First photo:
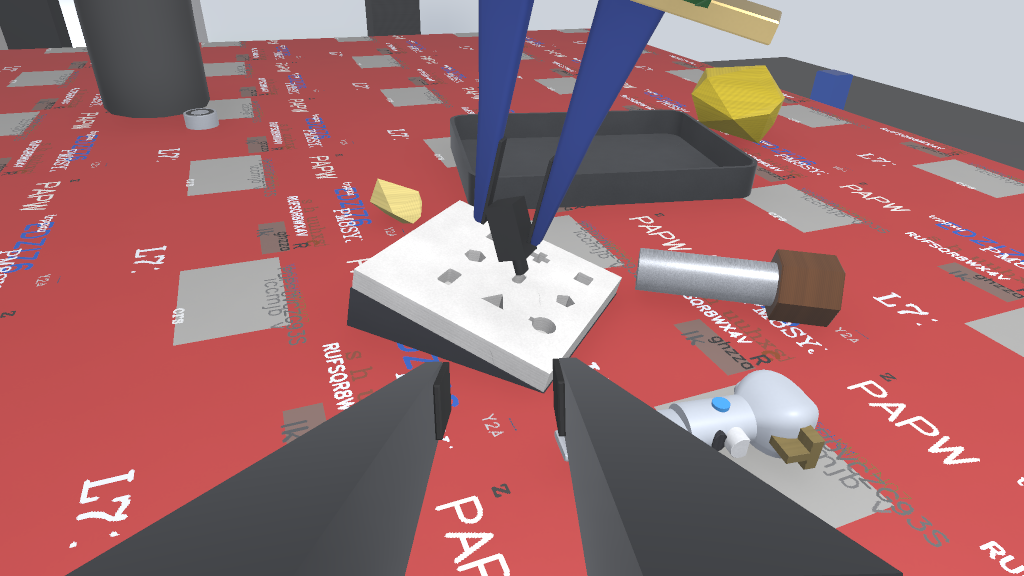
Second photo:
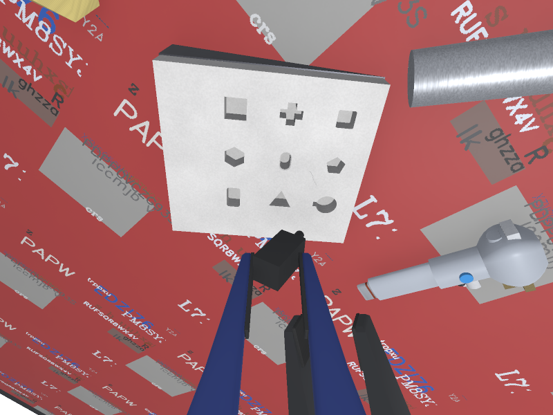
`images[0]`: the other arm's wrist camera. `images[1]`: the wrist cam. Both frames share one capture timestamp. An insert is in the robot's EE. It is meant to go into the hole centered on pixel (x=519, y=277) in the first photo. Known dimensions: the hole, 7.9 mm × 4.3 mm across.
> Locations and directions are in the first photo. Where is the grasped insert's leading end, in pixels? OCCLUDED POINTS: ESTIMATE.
(522, 272)
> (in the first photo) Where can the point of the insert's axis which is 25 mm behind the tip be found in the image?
(505, 206)
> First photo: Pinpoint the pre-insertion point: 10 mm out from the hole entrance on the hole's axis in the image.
(524, 258)
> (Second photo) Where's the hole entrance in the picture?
(285, 161)
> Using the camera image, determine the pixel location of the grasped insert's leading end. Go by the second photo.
(300, 237)
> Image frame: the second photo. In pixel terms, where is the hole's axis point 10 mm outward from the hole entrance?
(285, 173)
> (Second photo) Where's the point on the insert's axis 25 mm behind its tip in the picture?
(268, 270)
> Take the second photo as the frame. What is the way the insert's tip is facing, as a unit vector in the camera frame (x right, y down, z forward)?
[0.52, -0.41, 0.75]
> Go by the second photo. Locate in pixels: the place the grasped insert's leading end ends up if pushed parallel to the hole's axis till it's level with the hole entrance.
(297, 208)
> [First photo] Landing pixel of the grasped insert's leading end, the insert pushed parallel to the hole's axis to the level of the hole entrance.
(510, 314)
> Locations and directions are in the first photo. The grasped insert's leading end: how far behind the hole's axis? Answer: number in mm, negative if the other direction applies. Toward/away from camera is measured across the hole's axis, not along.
-25.6
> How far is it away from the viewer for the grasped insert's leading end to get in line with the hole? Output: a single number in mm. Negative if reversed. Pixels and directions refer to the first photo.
25.6
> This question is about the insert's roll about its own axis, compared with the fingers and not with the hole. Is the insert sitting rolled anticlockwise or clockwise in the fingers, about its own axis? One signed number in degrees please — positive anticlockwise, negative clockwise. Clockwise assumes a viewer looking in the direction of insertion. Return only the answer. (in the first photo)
-3
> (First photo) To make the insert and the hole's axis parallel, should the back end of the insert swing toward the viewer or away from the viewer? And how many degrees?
Toward, 14°
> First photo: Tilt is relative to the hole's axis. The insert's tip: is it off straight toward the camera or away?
Toward, by 14°.
